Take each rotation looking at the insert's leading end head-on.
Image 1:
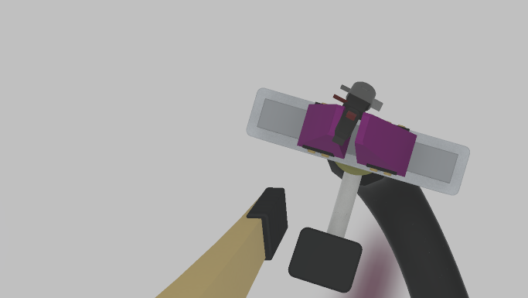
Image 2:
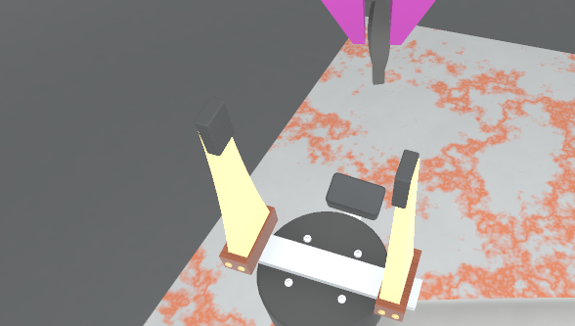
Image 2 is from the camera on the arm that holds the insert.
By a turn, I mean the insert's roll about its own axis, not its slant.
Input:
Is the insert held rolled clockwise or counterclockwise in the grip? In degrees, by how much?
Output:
clockwise, 12°

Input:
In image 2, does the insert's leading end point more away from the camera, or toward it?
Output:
away
